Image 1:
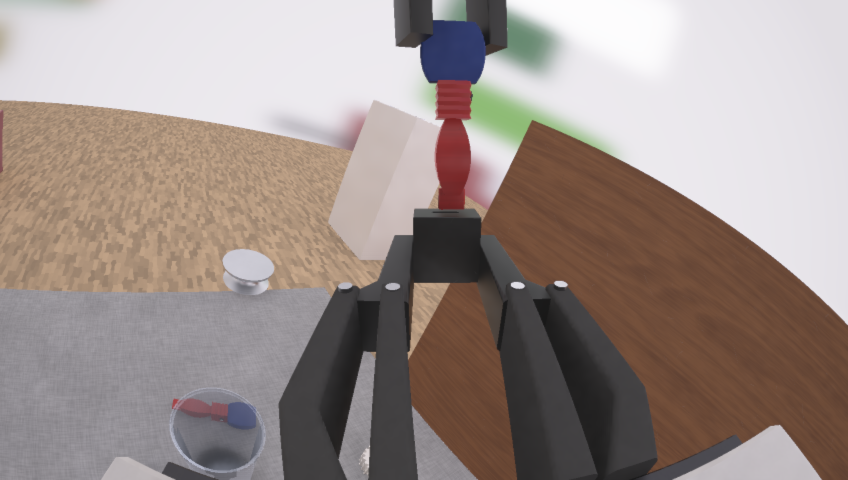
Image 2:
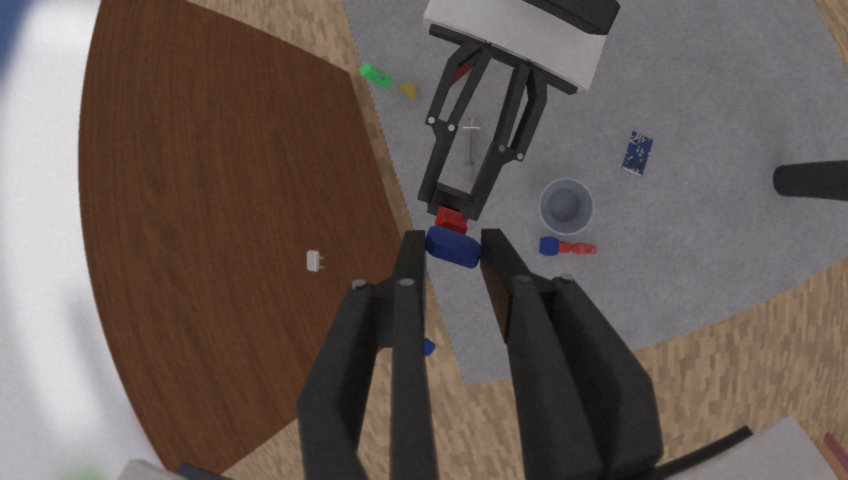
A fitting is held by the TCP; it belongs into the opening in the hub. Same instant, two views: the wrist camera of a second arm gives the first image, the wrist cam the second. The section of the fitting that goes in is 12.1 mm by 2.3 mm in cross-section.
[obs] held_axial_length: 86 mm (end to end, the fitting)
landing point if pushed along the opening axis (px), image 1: (451, 211)
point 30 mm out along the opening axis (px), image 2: (453, 221)
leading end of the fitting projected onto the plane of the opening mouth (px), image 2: (446, 209)
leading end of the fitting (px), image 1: (451, 209)
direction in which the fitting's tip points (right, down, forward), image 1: [0.00, 0.95, 0.31]
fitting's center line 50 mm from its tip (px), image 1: (452, 98)
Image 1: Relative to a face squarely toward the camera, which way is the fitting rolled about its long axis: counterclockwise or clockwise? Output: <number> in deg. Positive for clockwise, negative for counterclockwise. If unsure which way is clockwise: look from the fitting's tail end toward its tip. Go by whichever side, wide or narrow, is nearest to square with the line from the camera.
-6.6
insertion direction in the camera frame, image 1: [0.00, 0.95, 0.30]
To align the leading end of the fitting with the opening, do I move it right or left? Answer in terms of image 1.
left
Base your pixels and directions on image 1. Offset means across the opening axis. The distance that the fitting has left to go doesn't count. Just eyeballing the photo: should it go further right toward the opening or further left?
It should go further left.
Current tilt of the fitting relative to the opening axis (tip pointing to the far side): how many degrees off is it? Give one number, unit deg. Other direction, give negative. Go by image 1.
0.5
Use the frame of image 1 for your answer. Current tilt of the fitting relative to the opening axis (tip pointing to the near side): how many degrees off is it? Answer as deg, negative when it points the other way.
-0.5
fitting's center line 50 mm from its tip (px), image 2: (450, 232)
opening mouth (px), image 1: (445, 212)
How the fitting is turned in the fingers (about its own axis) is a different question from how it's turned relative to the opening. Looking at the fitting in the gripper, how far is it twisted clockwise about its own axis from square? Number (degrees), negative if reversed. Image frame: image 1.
20.5
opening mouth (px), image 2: (451, 208)
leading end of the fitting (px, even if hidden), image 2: (446, 209)
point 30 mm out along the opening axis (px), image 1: (446, 145)
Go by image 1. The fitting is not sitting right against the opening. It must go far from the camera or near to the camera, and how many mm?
Near to the camera, by 1.8 mm.
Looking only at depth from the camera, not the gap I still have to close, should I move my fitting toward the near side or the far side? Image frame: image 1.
Toward the near side.
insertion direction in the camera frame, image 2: [0.03, -0.34, 0.94]
